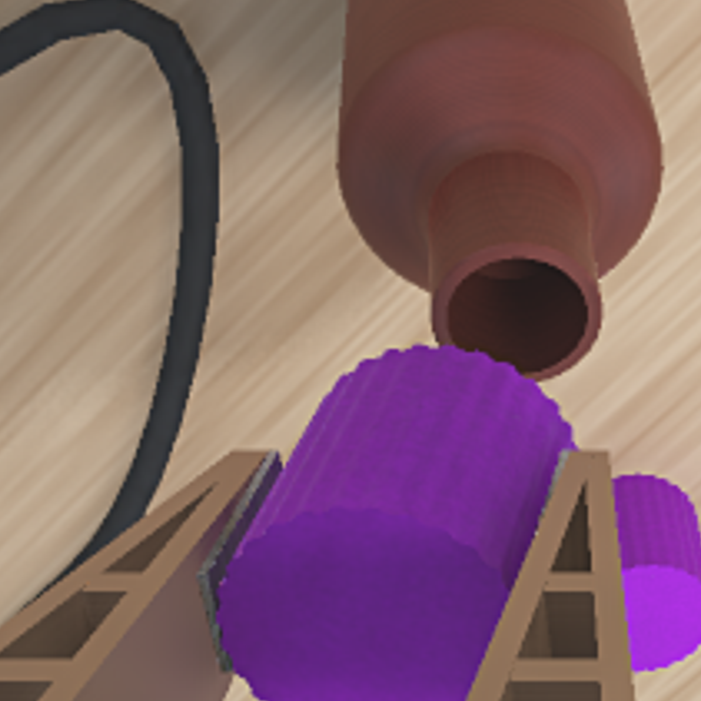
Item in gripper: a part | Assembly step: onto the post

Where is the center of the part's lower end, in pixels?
(447, 461)
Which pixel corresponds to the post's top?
(517, 317)
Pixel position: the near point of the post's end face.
(514, 244)
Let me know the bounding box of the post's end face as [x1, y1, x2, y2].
[430, 244, 602, 386]
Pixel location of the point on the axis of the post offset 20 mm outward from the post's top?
(529, 441)
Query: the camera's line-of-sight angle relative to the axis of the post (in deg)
32°
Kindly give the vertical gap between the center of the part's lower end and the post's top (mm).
23.6 mm
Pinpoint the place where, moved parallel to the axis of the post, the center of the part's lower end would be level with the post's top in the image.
(443, 310)
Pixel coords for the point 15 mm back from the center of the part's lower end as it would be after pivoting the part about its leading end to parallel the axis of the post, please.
(451, 579)
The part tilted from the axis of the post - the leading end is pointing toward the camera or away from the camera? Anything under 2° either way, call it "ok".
away
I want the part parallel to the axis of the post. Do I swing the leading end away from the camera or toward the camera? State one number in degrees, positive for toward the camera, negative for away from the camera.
4
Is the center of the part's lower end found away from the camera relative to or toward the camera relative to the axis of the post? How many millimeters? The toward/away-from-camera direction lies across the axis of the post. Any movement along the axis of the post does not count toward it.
toward, 1.2 mm
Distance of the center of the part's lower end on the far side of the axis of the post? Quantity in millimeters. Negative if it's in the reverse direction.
-1.2
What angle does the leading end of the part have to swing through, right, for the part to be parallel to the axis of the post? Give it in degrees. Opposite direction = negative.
-14
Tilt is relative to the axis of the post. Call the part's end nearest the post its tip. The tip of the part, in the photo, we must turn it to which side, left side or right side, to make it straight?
left
